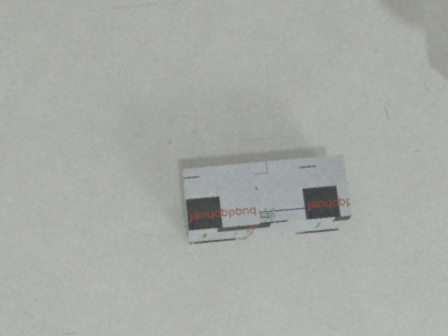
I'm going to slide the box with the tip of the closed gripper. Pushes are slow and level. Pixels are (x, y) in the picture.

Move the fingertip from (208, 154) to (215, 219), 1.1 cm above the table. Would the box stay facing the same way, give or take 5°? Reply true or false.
false
